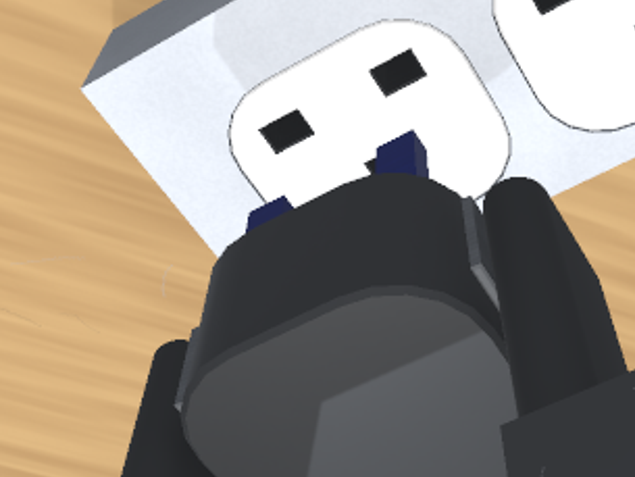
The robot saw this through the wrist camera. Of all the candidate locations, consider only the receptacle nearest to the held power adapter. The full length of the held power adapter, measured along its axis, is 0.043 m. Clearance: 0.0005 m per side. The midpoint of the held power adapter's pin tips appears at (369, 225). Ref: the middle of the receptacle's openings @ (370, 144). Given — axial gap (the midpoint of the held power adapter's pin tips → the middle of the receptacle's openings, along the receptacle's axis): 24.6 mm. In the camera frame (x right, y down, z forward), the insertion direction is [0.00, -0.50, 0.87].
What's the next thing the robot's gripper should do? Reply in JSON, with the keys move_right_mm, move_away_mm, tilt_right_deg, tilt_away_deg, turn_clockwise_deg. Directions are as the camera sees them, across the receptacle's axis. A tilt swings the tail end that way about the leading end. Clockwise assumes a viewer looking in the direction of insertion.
{"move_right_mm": 0.1, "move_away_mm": 0.0, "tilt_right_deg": 0, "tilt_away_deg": 0, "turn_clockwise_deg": 0}
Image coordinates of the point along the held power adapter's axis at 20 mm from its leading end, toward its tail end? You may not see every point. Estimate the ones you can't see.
(368, 309)
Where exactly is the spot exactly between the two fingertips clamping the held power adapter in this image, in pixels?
(372, 325)
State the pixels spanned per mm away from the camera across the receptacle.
5.0
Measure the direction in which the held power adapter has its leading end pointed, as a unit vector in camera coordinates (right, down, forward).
[0.00, -0.50, 0.87]
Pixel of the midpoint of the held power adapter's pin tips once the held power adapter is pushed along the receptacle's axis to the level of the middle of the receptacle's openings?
(369, 144)
